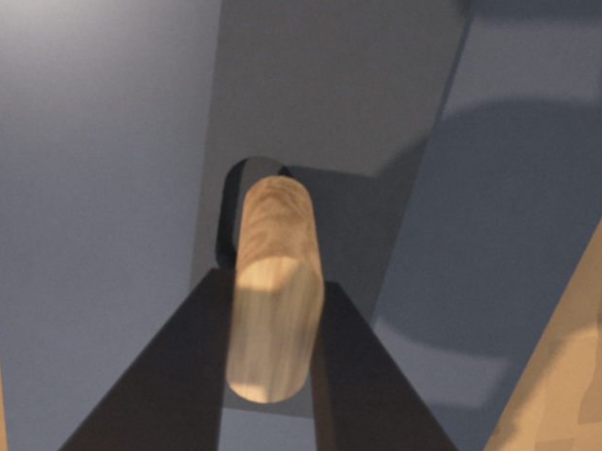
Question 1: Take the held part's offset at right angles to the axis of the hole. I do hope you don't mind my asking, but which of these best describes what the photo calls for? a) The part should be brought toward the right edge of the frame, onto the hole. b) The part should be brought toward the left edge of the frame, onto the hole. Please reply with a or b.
b
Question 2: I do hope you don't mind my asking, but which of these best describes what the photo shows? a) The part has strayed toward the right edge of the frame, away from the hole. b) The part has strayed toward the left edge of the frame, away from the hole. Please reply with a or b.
a
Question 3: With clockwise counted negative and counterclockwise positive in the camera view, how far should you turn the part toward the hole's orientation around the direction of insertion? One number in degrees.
-2°
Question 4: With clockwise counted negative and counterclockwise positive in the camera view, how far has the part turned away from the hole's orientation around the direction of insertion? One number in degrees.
+2°
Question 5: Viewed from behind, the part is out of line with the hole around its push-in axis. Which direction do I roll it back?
Clockwise
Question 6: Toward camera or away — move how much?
1 mm toward the camera.
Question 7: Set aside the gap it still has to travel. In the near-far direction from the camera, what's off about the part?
It's too far from the camera.
